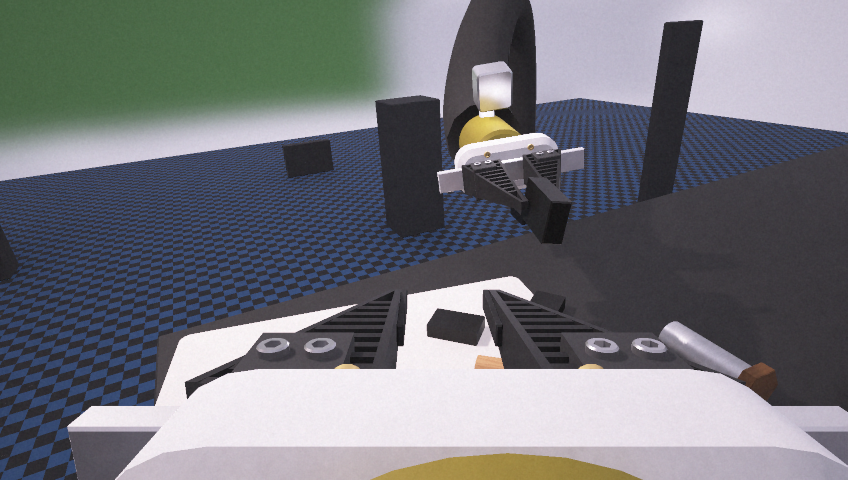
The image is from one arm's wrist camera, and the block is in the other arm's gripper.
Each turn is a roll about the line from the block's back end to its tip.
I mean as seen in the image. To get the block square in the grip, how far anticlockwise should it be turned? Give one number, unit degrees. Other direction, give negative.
14
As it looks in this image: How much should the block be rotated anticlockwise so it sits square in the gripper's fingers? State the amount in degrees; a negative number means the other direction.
14
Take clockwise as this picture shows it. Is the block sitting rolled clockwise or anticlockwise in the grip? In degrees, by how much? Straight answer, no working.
14° clockwise
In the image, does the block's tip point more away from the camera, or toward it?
Toward
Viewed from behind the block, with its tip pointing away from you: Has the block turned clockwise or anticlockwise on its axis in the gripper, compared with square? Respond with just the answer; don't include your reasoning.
Anticlockwise
